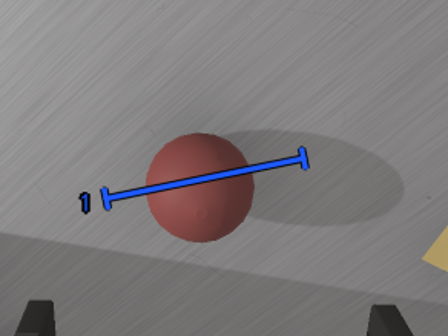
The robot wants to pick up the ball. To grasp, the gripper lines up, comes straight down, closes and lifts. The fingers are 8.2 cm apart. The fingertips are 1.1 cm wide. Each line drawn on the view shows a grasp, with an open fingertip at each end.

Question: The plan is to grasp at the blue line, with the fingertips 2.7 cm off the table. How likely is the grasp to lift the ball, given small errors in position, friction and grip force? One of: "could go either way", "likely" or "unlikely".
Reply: likely
